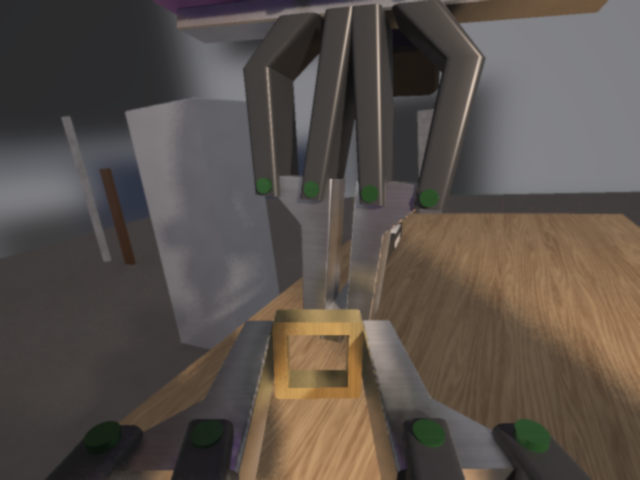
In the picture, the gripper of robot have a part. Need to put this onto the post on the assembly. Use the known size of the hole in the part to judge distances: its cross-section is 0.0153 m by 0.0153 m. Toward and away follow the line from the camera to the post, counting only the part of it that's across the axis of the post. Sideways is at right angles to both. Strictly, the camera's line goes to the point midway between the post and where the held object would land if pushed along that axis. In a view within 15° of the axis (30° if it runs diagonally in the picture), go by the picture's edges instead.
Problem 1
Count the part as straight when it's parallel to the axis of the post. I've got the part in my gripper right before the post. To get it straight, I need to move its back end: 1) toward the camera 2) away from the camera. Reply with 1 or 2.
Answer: 2

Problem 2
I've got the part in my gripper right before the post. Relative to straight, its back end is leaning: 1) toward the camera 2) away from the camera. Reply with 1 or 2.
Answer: 1

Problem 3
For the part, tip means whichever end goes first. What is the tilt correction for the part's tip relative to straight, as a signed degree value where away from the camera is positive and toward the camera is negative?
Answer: -9.9°

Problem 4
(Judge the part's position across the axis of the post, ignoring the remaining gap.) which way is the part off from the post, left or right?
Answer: left

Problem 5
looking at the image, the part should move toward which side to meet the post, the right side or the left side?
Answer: the right side

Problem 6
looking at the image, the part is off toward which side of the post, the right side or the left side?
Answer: the left side

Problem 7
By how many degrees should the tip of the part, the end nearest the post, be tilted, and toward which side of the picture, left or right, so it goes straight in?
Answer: 17.9° to the right

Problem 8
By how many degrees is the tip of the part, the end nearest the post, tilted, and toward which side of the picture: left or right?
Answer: 17.9° to the left

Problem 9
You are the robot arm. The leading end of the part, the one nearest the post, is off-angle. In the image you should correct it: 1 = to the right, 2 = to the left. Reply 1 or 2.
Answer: 1
